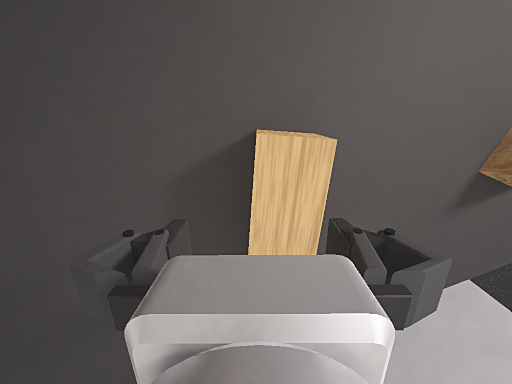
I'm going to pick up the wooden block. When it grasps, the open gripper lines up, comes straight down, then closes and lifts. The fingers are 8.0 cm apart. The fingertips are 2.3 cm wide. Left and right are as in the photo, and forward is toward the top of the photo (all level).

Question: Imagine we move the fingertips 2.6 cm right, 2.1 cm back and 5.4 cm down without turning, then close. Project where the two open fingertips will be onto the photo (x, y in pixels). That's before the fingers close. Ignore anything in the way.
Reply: [241, 226] and [336, 225]

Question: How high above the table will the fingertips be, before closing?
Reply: 5.8 cm

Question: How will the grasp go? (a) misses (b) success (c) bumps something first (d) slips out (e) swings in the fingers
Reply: b

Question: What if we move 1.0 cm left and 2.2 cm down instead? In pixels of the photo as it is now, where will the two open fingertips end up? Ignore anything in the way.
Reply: [185, 220] and [302, 219]

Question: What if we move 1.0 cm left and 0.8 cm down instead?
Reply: [178, 230] and [307, 229]

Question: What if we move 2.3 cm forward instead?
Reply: [186, 200] and [331, 199]

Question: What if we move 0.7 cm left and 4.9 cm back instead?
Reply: [187, 302] and [308, 302]

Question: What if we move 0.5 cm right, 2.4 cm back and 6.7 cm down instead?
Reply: [219, 222] and [307, 222]

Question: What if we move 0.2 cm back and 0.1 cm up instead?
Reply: [190, 241] and [326, 240]

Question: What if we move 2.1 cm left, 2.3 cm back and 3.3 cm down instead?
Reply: [177, 240] and [282, 239]
